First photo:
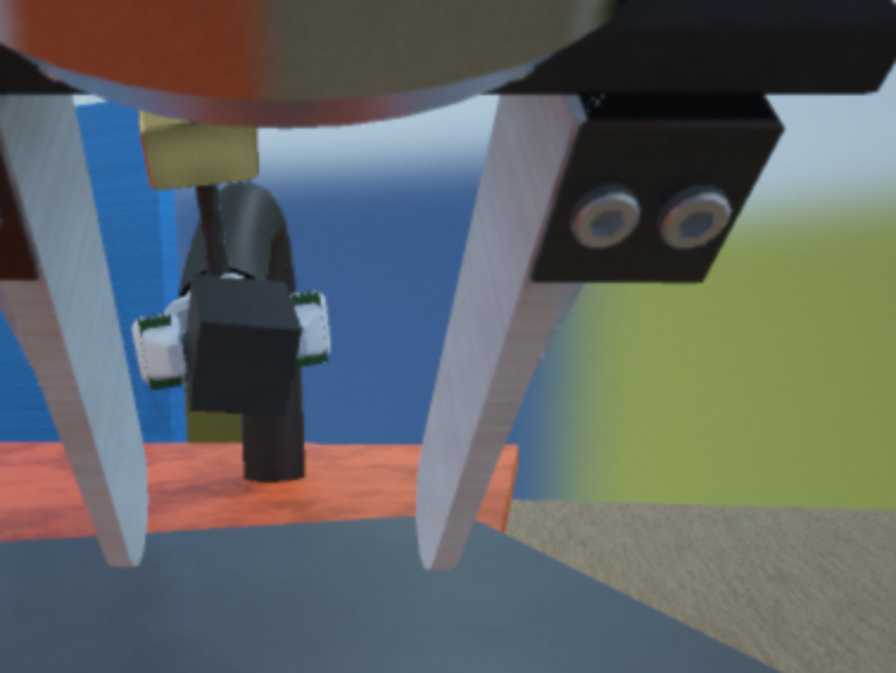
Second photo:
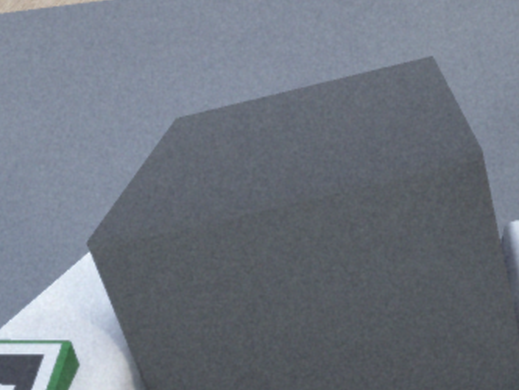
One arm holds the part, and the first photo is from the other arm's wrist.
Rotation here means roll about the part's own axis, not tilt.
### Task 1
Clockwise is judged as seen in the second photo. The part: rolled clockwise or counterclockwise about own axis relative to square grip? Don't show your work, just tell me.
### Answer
Counterclockwise
